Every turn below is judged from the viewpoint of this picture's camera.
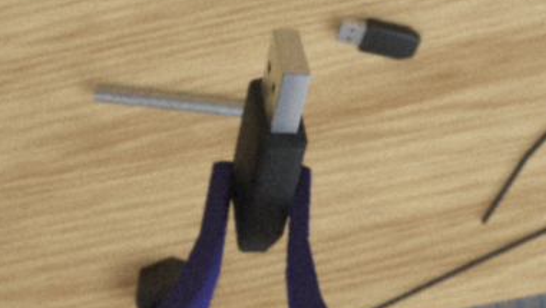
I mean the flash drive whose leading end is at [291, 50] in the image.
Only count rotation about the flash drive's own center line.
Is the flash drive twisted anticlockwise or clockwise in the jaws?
anticlockwise
